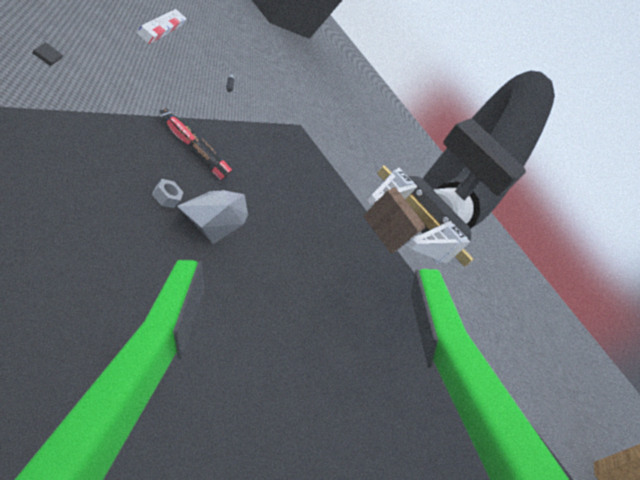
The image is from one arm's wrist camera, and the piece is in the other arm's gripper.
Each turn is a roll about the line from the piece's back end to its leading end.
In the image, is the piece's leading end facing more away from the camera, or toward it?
toward
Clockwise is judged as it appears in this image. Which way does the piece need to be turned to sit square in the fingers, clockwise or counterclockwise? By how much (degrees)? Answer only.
counterclockwise, 8°
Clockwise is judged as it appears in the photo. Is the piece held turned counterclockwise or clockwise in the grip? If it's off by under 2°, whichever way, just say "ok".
clockwise
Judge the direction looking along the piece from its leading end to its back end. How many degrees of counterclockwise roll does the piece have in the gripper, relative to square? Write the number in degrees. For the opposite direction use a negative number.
-8
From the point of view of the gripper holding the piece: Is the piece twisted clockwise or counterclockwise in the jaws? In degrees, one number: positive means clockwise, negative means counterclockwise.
-8
